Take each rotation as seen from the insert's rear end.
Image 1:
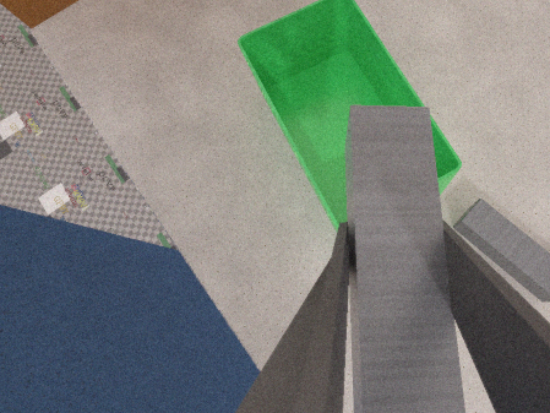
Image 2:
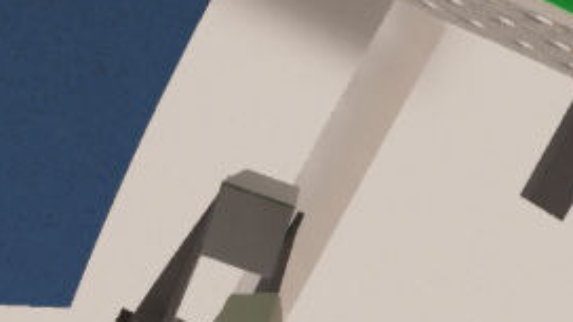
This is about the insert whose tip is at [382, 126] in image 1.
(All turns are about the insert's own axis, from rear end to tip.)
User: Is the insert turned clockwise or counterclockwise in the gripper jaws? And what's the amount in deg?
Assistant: 7° clockwise
